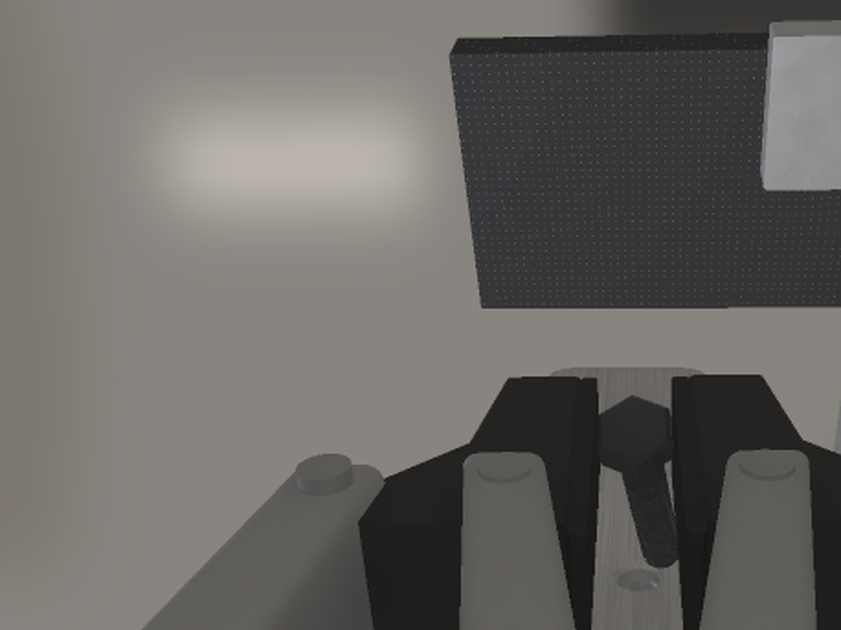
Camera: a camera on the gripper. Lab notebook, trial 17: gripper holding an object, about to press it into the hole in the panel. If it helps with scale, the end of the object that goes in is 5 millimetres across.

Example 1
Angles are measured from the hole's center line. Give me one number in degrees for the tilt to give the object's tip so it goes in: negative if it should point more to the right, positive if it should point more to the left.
+6°
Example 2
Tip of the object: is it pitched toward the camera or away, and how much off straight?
Away, 31°
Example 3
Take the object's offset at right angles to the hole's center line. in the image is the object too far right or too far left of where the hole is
too far right
